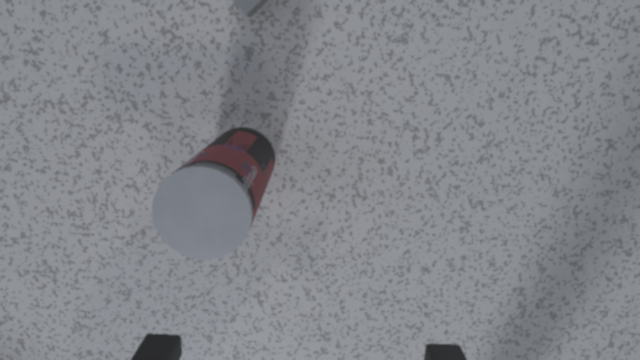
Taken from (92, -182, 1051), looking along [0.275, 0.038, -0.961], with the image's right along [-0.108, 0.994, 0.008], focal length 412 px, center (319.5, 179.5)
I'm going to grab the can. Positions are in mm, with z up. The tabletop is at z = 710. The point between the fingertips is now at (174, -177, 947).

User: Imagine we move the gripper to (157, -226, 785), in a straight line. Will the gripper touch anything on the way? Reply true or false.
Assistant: true

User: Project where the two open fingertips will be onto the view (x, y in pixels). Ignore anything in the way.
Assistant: (183, 153) and (293, 158)

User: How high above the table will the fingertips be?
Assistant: 75 mm
